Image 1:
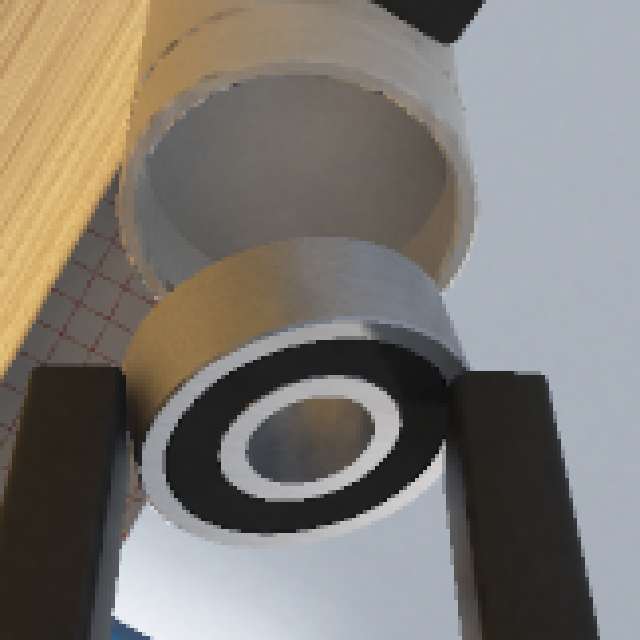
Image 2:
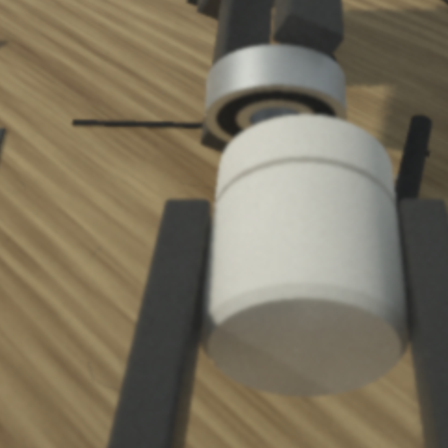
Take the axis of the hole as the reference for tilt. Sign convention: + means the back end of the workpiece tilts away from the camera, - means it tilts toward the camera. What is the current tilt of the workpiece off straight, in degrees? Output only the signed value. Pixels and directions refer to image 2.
-16
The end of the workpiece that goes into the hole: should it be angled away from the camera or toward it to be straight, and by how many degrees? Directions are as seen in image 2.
Toward the camera, 16°
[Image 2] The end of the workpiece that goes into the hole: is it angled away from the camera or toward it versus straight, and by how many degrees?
Away from the camera, 16°
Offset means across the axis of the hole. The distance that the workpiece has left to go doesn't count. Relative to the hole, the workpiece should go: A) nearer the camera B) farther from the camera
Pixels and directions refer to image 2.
B
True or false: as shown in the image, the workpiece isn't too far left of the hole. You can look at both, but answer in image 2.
False
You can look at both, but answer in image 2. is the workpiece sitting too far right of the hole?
no
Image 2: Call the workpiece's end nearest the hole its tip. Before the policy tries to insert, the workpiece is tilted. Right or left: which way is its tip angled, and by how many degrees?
Right, 2 degrees
